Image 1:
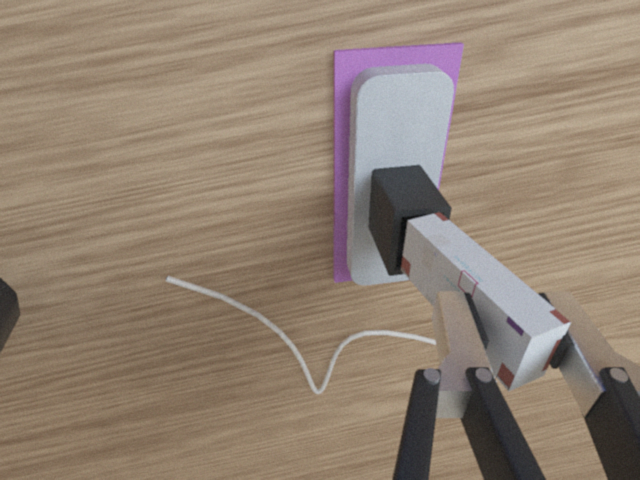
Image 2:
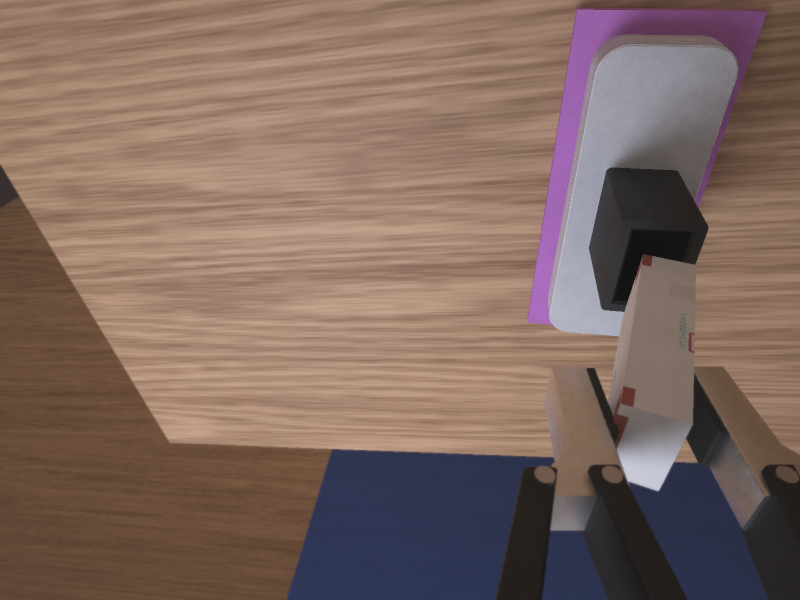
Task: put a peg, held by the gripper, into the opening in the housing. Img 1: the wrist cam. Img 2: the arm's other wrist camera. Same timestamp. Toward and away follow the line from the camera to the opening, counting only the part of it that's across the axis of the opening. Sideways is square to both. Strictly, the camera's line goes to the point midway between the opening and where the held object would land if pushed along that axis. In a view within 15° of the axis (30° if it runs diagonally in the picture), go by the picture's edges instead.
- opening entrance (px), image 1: (418,242)
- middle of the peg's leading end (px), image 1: (419,242)
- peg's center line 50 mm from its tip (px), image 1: (496,317)
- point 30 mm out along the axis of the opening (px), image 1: (442,286)
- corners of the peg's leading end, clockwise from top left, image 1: (408,220), (439,212), (430,261), (400,270)
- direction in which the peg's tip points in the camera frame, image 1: [-0.39, -0.55, 0.74]
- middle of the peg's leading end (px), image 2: (657,292)
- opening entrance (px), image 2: (651,270)
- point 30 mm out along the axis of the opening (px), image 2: (670,325)
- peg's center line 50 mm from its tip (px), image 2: (646,394)
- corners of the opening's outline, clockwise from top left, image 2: (634,230), (692,234), (667,306), (614,301)
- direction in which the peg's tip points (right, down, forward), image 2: [0.39, -0.58, 0.71]
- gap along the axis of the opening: 6.0 mm
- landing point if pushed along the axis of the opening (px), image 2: (653,282)
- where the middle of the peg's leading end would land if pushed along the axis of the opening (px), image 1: (415,234)

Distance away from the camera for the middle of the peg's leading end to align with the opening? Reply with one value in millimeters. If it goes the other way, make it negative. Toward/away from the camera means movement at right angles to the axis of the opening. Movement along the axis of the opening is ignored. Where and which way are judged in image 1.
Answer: 5.6

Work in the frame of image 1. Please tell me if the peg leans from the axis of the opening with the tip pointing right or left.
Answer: left

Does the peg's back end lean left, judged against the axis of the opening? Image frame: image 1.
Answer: no

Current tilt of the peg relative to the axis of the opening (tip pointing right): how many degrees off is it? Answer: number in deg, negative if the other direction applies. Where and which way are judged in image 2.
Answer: 13

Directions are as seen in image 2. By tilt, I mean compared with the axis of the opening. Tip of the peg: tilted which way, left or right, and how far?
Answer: 13° to the right

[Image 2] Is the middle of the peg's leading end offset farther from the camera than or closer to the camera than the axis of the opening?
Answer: farther
